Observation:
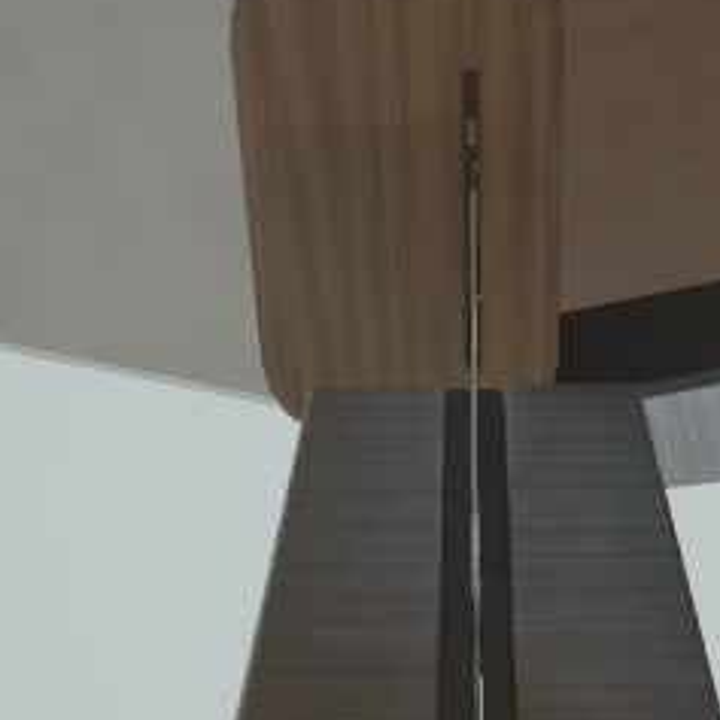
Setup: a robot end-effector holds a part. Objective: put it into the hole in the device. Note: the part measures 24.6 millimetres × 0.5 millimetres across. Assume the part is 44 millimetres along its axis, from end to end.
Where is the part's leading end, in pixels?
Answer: (473, 267)
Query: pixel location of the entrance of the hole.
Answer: (472, 228)
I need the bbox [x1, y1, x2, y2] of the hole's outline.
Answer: [463, 72, 480, 367]
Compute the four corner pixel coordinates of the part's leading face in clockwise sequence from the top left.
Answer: (468, 125), (475, 125), (478, 395), (472, 395)
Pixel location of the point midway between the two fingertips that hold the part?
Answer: (474, 470)
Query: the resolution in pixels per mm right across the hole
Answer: 13.6
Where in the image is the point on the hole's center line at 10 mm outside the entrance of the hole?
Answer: (473, 302)
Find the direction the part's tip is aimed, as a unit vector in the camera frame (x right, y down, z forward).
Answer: [0.00, -0.63, 0.78]
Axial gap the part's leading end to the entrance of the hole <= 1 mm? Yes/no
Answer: Yes
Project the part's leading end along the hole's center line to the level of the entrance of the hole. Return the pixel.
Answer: (473, 266)
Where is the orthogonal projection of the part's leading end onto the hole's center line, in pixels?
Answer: (472, 229)
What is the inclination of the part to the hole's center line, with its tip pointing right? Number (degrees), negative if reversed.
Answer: 0
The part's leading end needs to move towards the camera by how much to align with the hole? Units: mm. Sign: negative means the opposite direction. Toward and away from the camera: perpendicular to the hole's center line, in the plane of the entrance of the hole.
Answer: +3.3
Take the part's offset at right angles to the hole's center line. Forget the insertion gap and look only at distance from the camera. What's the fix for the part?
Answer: Move it toward the camera.
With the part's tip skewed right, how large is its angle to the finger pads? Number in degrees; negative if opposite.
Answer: 0
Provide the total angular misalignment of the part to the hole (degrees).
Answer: 0°
